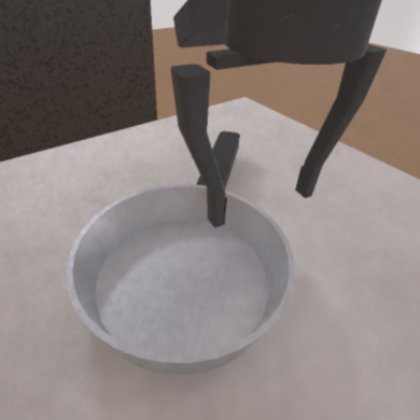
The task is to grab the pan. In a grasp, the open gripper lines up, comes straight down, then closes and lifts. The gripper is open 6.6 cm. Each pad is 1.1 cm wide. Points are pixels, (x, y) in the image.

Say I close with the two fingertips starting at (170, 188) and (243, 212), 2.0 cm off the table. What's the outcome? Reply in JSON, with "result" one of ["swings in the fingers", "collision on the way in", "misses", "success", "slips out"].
{"result": "collision on the way in"}
